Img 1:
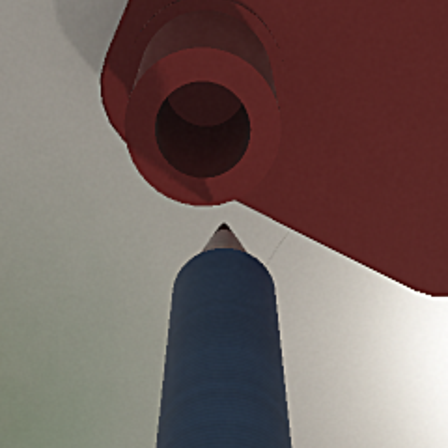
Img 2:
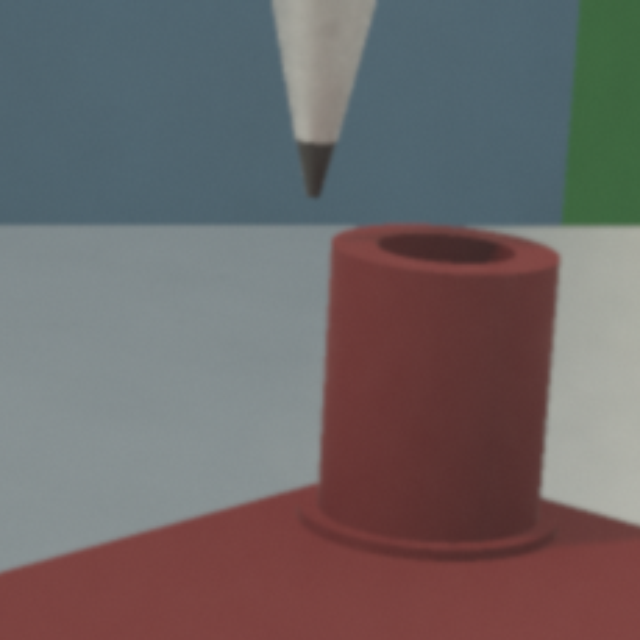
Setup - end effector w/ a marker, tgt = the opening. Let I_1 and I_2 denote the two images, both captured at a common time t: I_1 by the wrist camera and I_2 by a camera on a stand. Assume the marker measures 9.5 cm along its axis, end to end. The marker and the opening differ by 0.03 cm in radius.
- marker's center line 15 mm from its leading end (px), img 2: (321,40)
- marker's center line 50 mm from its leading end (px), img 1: (223,418)
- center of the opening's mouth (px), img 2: (446,248)
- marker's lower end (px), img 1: (223,227)
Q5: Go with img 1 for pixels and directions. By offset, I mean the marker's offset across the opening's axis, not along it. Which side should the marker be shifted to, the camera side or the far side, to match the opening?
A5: The camera side, 12.8 mm.
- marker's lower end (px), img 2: (313,196)
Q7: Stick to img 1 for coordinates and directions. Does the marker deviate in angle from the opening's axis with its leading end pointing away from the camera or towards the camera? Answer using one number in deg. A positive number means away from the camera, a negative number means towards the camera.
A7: 0
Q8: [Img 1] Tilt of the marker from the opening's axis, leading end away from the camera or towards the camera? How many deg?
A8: 0 degrees
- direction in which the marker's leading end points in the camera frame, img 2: [-0.08, 0.93, 0.36]
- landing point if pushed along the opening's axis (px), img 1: (223,216)
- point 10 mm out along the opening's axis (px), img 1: (201,153)
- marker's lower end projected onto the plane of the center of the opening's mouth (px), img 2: (311,239)
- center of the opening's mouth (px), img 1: (202,131)
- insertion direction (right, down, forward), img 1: [0.00, -0.58, 0.81]
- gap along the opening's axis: 4.2 mm
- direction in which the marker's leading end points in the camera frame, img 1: [0.00, -0.58, 0.81]
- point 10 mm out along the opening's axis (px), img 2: (453,146)
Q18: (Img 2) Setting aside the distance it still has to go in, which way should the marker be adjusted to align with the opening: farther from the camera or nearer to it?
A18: Farther
